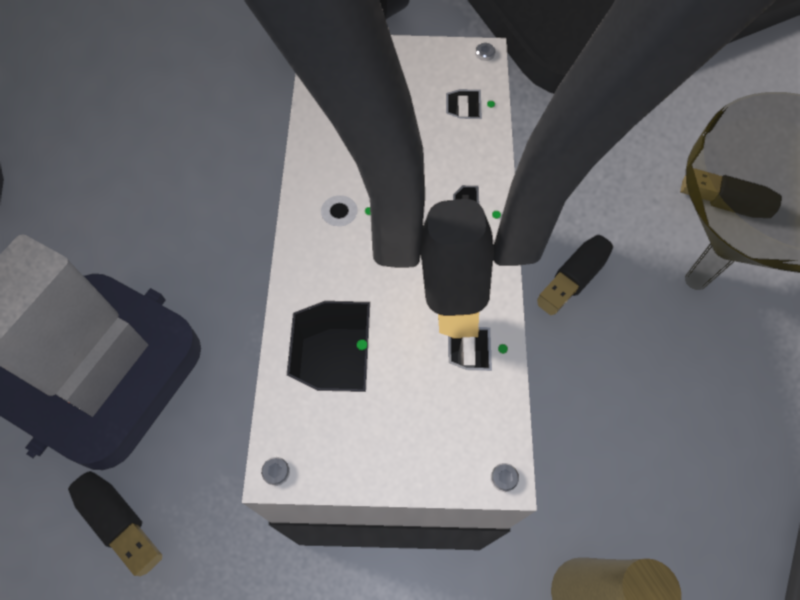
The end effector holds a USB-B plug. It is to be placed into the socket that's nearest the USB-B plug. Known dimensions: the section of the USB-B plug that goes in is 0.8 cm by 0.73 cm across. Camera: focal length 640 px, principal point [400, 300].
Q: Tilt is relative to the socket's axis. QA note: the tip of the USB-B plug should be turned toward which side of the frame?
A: Left

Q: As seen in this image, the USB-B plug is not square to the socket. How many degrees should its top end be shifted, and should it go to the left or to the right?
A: 6 degrees, to the right

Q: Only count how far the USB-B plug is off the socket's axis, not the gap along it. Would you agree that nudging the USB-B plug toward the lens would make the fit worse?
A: No

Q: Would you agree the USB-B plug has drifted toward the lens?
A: No

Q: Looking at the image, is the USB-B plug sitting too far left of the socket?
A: Yes

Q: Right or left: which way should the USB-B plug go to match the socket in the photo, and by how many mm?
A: Right, 3.8 mm

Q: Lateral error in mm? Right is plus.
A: -3.8 mm

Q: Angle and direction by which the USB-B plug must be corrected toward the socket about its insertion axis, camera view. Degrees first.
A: 3° clockwise

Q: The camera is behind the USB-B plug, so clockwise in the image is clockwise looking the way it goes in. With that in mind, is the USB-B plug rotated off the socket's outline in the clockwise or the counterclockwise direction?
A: It's rotated off in the counterclockwise direction.

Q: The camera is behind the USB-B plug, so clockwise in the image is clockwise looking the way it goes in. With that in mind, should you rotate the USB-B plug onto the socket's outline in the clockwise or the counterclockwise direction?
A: Rotate it in the clockwise direction.
